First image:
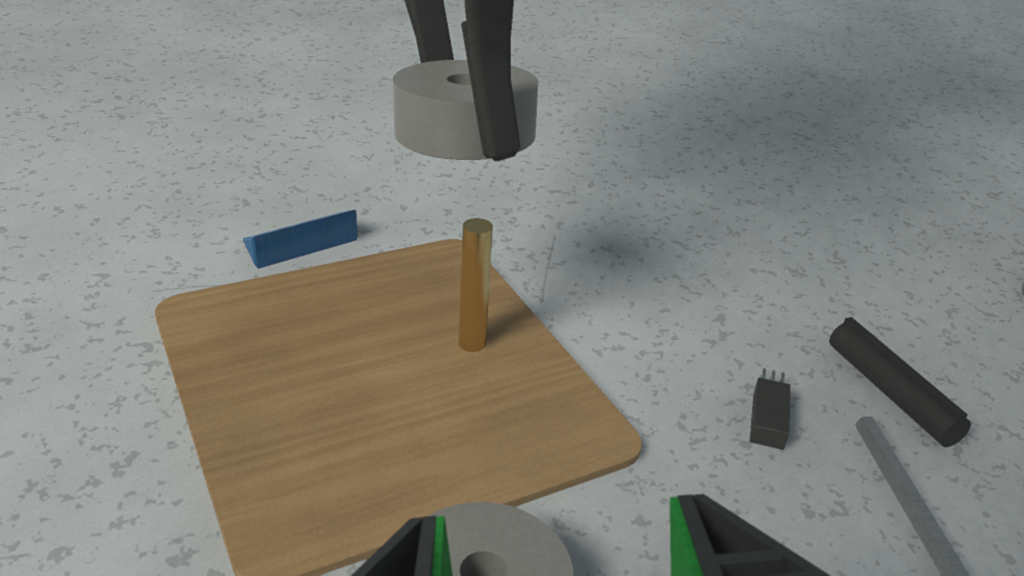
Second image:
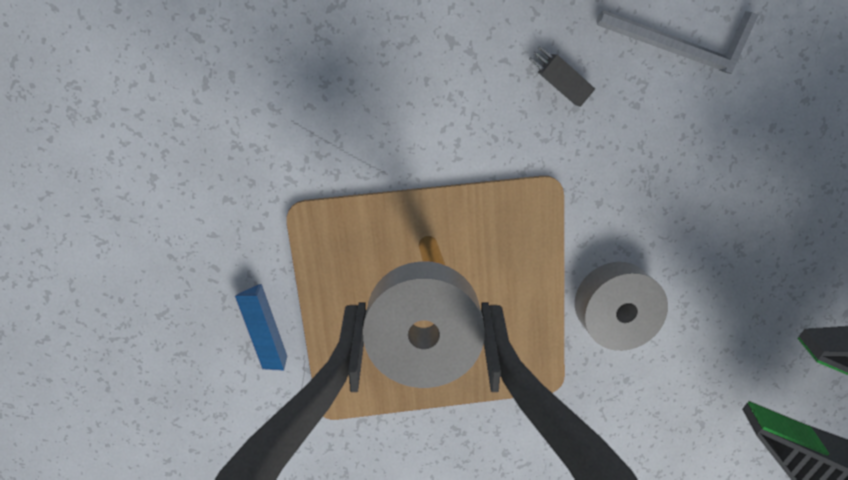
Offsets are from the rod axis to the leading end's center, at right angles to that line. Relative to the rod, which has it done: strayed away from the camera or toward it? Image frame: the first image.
away
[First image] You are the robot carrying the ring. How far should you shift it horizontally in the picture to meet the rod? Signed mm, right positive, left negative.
+4.1 mm
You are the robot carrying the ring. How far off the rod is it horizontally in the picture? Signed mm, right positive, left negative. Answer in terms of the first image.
-4.1 mm
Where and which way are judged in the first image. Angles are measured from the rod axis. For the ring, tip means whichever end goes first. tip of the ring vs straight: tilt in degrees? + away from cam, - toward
-5°
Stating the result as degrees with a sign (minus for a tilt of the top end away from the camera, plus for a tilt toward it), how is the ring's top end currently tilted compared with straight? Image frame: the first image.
-5°
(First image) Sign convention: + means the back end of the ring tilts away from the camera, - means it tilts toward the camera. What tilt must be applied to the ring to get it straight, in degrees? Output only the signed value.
-5
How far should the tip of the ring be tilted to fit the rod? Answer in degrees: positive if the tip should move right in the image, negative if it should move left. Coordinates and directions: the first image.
-2°
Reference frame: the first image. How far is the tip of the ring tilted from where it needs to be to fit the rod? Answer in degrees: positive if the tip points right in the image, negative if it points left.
+2°
